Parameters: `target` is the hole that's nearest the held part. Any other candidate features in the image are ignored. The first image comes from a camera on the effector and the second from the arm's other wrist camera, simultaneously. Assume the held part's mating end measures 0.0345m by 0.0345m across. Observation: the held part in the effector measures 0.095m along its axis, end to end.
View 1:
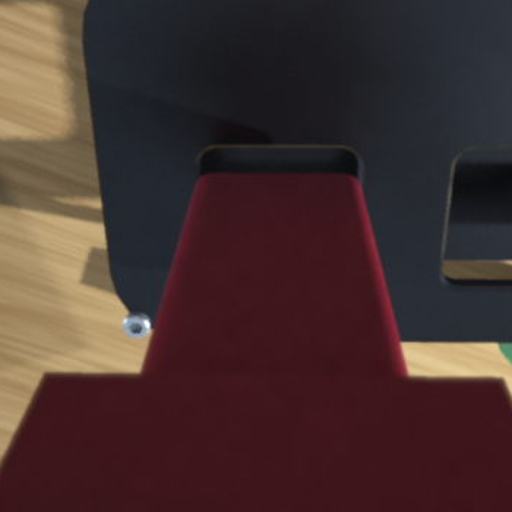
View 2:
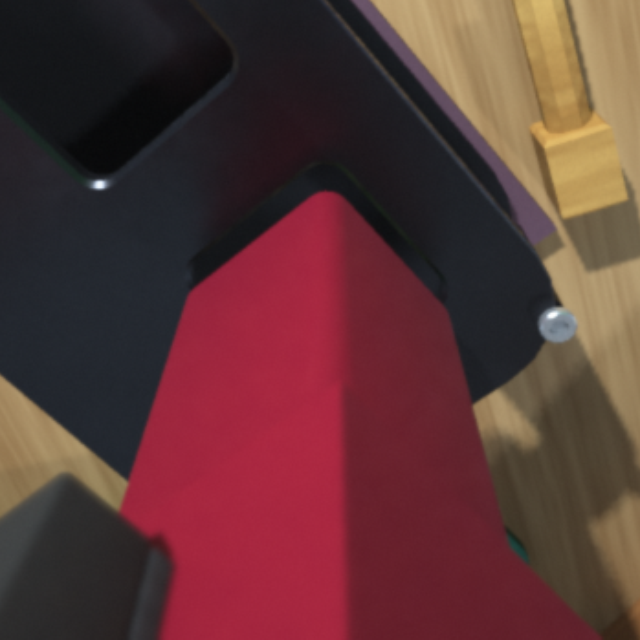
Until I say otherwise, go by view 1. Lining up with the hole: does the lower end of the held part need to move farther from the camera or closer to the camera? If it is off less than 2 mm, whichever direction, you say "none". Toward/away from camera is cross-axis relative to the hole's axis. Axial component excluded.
none
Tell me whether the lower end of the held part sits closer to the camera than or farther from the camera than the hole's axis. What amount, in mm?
0.4 mm farther
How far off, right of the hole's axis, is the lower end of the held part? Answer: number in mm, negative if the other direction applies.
-0.1
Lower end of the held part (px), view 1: (277, 246)
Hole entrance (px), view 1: (278, 221)
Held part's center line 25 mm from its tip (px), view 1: (276, 317)
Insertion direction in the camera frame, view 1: [0.02, -0.39, 0.92]
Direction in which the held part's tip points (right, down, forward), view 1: [0.02, -0.39, 0.92]
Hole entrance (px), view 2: (316, 284)
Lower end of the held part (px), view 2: (318, 312)
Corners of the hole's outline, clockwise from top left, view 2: (179, 273), (327, 155), (453, 294), (306, 396)
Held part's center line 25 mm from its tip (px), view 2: (316, 402)
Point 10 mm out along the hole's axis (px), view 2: (315, 312)
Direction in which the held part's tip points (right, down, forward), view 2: [0.02, -0.39, 0.92]
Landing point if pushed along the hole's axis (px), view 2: (318, 283)
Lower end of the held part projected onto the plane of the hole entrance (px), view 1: (278, 222)
